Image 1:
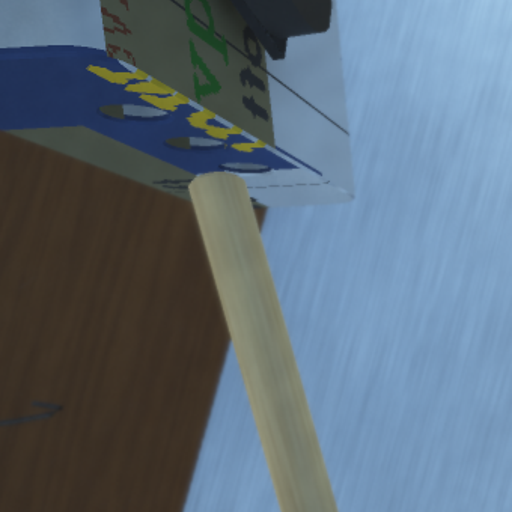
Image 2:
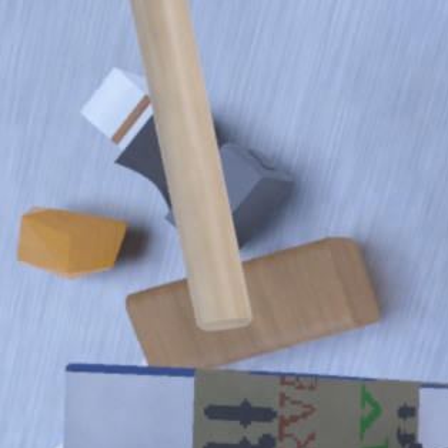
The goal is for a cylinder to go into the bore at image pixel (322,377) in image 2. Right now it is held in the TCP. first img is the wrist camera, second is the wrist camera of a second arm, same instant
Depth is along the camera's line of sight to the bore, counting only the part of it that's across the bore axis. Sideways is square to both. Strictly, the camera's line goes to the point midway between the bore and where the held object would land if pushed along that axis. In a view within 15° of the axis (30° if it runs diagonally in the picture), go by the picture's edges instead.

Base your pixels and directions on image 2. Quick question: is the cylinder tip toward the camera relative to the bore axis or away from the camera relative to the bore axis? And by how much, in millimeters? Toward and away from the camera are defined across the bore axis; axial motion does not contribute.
toward, 11.6 mm
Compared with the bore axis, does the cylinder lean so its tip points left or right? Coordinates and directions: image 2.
right
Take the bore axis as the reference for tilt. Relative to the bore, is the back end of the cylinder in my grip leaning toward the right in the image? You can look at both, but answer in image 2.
No
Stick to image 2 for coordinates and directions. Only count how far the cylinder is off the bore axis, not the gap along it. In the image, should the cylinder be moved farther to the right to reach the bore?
Yes
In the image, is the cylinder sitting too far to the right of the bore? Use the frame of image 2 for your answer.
No
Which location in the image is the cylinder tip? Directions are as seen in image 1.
(216, 180)
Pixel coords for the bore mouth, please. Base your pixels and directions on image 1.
(245, 169)
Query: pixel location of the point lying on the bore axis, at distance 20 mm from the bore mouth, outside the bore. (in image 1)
(264, 336)
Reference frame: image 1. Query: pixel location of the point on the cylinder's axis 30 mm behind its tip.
(294, 456)
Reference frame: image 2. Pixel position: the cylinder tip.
(226, 327)
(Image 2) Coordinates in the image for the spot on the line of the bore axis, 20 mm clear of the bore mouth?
(328, 219)
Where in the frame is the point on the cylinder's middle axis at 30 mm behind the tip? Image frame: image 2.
(168, 47)
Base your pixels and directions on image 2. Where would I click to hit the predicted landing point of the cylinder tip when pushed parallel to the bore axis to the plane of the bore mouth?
(224, 371)
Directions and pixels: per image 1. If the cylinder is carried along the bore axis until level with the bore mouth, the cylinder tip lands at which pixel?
(210, 132)
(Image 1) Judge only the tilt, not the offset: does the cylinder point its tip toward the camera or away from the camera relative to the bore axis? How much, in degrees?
away, 9°
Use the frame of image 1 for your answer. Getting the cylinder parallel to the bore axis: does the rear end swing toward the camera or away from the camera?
away
